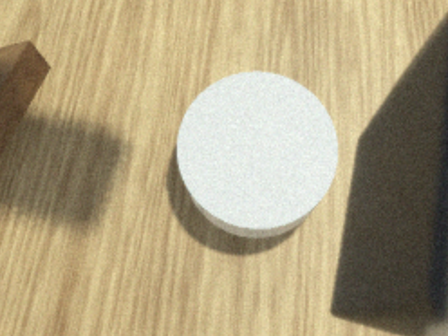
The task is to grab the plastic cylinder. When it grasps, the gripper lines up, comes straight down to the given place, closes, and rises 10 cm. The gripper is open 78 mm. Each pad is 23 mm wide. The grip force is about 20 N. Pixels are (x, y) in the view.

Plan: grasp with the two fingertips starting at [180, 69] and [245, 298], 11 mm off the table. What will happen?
It's held firmly, and lifts cleanly.
